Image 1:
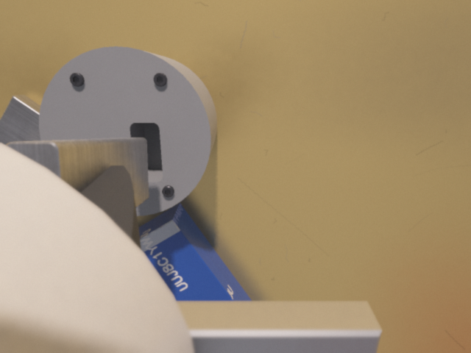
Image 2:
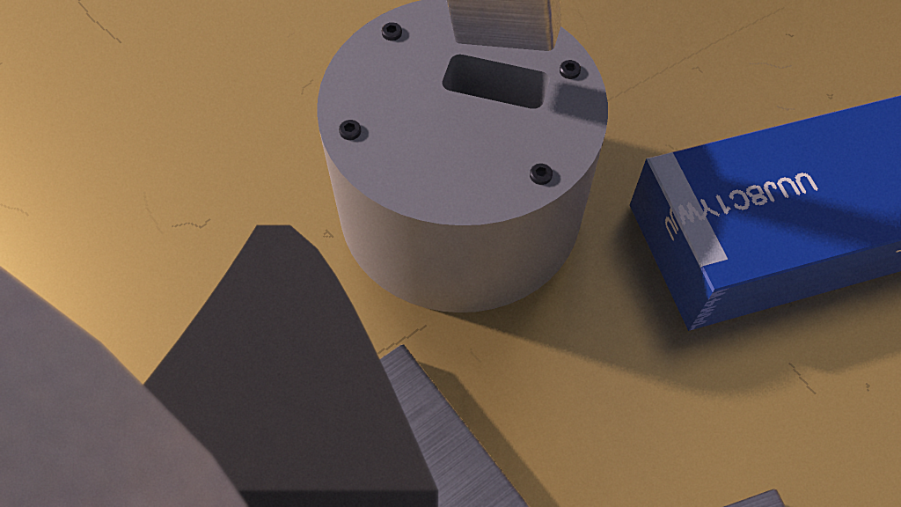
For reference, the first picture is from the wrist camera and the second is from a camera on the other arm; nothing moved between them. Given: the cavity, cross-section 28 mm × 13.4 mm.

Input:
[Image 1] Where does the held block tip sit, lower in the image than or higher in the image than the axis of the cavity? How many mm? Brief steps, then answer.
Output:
Tip at [134, 169], cavity at [146, 153]
Gap along the axis ≈ 18.8 mm
Pushed straight in, it lands at [147, 157]
Its miss has a component of 4.6 px toward the bottom of the picture
Scale that way ≈ 2.11 px/mm
Offset = 4.6 / 2.11 = 2.2 mm
=> Lower, 2.2 mm
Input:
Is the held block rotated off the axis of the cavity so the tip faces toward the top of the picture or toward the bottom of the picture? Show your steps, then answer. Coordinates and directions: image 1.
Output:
Tip at [134, 169]
30 mm back along its center line: [104, 180]
If it were straight, that would be at [105, 195]
The difference has a component of 15.5 px toward the top of the picture
At about 3.03 px/mm, that's 15.5 / 3.03 = 5.1 mm
Its rear end leans asin(5.1 / 30) = 10° that way, so its tip points toward the bottom of the picture
=> Down
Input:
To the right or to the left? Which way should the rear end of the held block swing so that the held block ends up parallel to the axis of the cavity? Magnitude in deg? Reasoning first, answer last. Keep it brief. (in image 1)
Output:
Tip at [134, 169]
30 mm back along its center line: [104, 180]
If it were straight, that would be at [105, 195]
The difference has a component of 0.0 px to the right
At about 3.19 px/mm, that's 0.0 / 3.19 = 0.0 mm
Its rear end leans asin(0.0 / 30) = 0° that way
=> 0°
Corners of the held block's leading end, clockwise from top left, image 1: [119, 137], [147, 137], [149, 199], [123, 199]
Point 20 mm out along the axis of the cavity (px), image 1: [133, 164]
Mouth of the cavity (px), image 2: [495, 81]
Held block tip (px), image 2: [508, 32]
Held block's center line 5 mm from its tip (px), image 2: [505, 17]
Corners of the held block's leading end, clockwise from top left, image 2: [465, 13], [562, 21], [553, 52], [453, 44]
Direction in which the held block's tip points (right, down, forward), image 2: [0.16, 0.52, 0.84]
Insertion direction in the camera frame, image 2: [0.00, 0.48, 0.88]
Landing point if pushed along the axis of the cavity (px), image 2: [503, 82]
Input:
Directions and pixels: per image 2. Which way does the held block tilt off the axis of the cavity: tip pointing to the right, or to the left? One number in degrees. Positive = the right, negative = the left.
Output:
10
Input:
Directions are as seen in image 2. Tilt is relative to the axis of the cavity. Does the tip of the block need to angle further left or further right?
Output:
Further left
